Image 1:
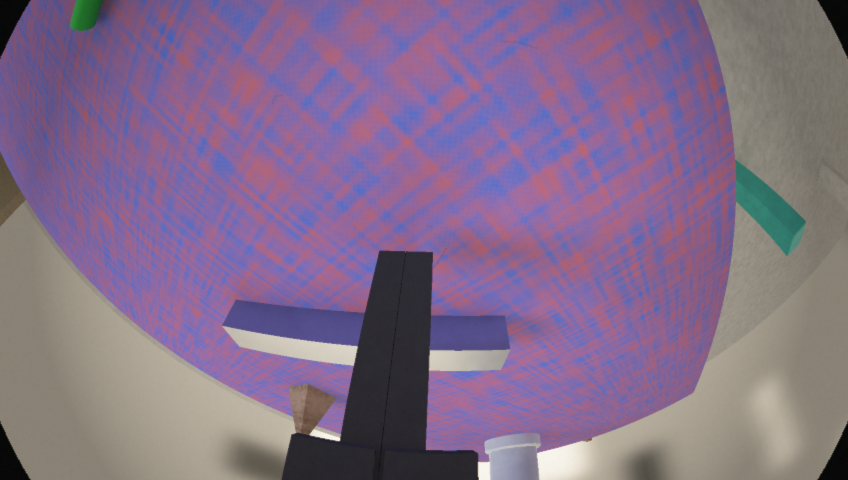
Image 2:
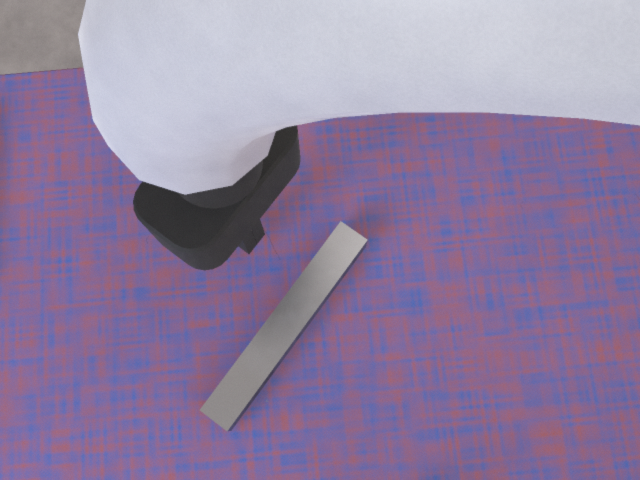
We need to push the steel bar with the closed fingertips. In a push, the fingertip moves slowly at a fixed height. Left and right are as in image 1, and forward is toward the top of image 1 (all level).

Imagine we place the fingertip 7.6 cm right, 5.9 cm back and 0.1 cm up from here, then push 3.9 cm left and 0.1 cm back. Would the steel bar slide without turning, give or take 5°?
Yes.
